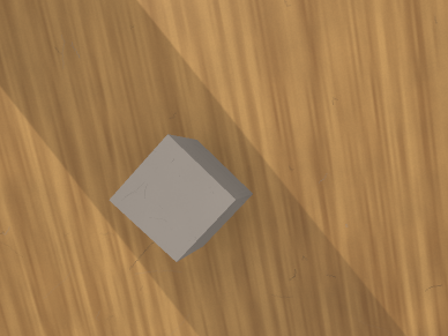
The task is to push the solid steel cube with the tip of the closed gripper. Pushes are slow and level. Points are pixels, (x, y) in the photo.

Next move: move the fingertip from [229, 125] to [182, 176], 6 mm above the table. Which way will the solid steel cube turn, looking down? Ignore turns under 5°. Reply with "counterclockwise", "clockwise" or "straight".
counterclockwise
